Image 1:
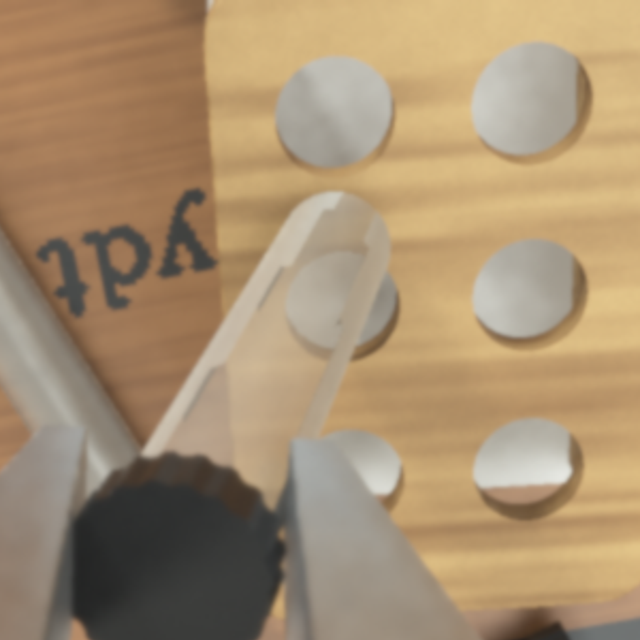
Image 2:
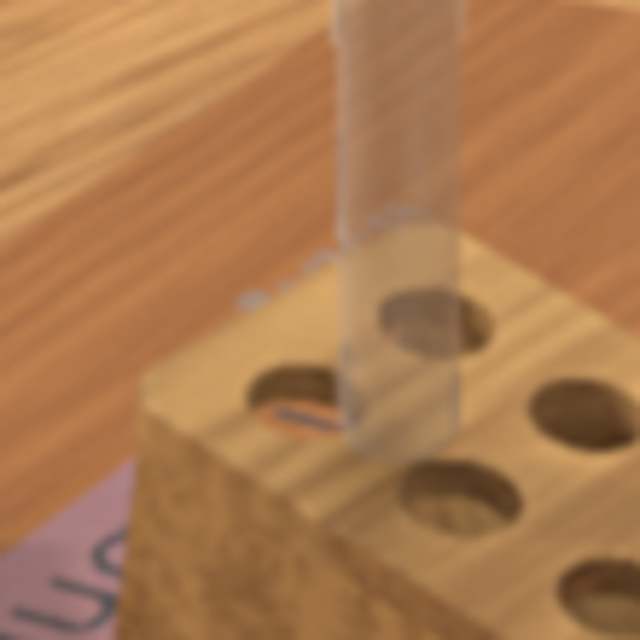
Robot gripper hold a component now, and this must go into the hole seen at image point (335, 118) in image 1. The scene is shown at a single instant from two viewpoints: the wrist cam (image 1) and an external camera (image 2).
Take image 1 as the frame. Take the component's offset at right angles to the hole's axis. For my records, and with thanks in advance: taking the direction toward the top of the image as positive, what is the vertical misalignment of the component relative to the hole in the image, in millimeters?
-15.8 mm

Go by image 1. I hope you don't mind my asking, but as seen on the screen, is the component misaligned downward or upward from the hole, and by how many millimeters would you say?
Downward, 15.8 mm

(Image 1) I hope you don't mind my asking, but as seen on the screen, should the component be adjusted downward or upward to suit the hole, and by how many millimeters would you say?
Upward, 15.8 mm

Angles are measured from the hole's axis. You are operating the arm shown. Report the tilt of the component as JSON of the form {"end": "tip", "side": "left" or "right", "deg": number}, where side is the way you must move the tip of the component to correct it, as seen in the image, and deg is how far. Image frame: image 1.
{"end": "tip", "side": "left", "deg": 11}

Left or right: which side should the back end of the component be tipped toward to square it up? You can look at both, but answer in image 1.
Right
